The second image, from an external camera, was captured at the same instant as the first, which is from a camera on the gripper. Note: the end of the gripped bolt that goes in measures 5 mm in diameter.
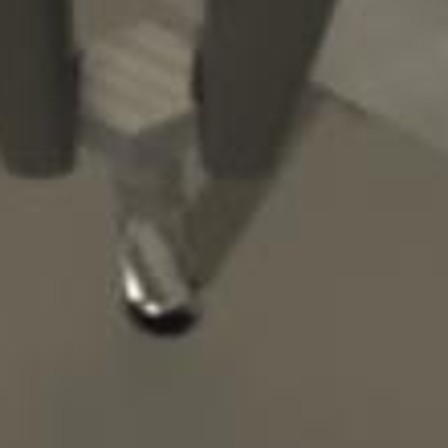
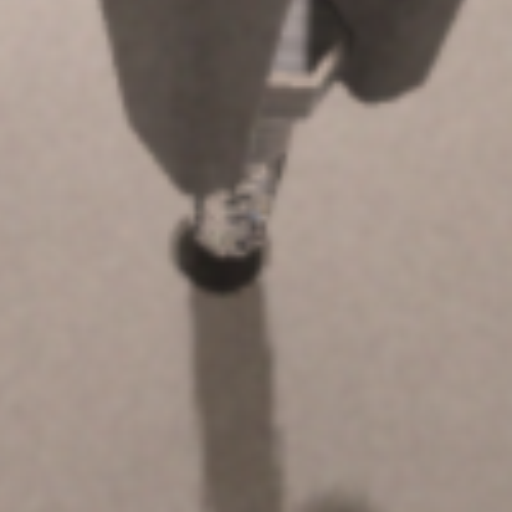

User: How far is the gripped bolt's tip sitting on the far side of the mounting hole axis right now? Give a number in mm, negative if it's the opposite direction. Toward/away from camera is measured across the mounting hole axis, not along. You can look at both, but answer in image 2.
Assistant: 0.5
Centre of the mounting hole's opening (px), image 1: (166, 301)
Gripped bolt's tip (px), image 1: (159, 286)
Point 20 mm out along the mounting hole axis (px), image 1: (171, 129)
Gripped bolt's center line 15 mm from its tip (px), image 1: (144, 152)
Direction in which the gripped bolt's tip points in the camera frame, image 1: [0.08, 0.41, 0.91]
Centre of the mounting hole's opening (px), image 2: (220, 250)
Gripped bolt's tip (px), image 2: (227, 224)
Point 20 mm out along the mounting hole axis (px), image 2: (236, 77)
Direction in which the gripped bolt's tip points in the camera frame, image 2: [-0.05, 0.61, 0.79]
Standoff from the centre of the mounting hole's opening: 2.4 mm
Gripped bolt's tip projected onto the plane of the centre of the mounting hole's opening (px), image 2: (225, 244)
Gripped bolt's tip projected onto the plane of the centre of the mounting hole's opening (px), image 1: (159, 303)
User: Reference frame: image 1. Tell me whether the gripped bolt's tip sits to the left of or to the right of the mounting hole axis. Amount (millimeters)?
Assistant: Left, 0.5 mm
